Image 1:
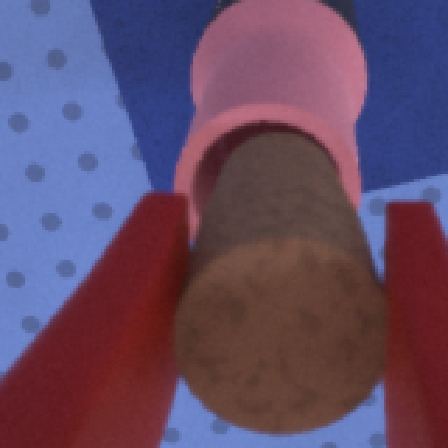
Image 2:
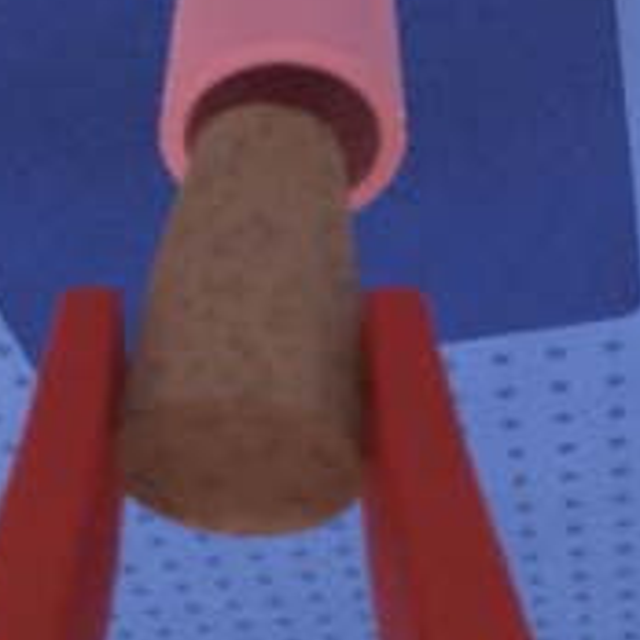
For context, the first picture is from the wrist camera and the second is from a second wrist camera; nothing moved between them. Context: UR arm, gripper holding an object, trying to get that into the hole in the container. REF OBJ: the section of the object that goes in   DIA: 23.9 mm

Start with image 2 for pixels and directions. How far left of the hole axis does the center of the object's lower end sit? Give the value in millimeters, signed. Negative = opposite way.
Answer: 2

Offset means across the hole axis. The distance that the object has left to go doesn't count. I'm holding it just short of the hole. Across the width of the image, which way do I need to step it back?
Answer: To the right.

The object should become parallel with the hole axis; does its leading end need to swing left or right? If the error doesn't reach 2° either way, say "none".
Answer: Left

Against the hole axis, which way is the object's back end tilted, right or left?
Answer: Left

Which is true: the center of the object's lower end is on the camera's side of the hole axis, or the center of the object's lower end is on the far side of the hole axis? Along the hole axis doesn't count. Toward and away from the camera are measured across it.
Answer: Far side

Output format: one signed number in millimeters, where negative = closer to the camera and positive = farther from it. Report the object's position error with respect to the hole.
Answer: 2

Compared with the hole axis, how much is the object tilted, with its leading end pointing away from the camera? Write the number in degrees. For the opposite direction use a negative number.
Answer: -1

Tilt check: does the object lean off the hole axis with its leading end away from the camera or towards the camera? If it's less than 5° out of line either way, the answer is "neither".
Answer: neither
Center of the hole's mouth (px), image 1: (267, 192)
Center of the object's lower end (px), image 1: (278, 188)
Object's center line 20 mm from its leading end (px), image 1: (280, 242)
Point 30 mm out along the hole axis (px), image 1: (258, 285)
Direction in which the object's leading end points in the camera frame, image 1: [-0.04, -0.25, 0.97]
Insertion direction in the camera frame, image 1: [0.00, -0.27, 0.96]
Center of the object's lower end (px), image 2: (267, 161)
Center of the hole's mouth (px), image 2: (282, 141)
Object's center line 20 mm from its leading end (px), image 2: (255, 281)
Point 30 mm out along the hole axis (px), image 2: (278, 323)
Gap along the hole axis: 2 mm
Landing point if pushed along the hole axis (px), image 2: (268, 150)
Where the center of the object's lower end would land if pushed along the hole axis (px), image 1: (278, 182)

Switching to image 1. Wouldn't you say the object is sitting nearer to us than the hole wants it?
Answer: Yes
